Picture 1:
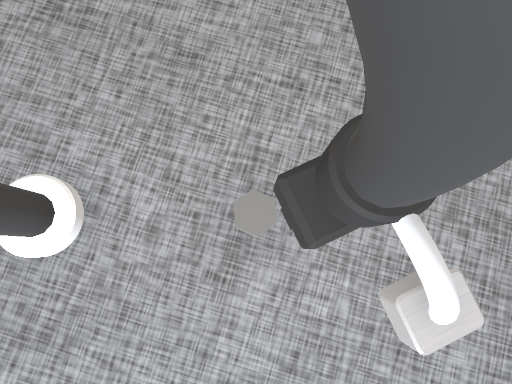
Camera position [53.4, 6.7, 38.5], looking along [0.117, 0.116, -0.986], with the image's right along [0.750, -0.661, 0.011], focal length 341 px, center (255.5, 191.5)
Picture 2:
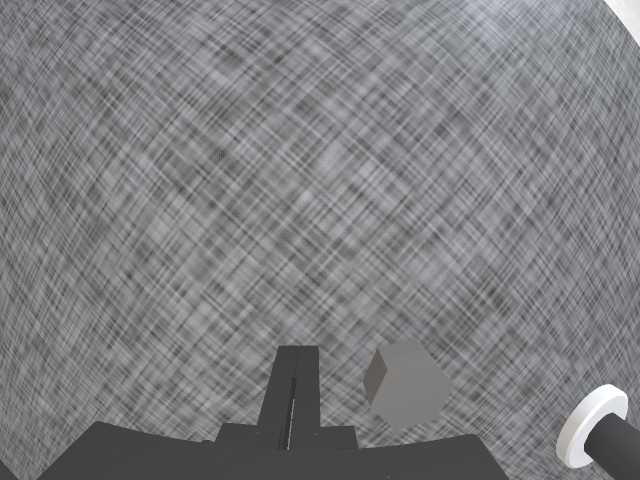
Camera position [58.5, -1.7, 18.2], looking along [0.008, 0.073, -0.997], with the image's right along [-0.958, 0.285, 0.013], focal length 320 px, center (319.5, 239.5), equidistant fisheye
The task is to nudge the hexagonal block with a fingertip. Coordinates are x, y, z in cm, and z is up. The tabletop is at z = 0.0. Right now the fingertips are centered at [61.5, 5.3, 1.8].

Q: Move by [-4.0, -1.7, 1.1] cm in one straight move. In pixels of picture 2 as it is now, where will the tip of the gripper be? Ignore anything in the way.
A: [362, 313]

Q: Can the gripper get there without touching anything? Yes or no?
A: Yes
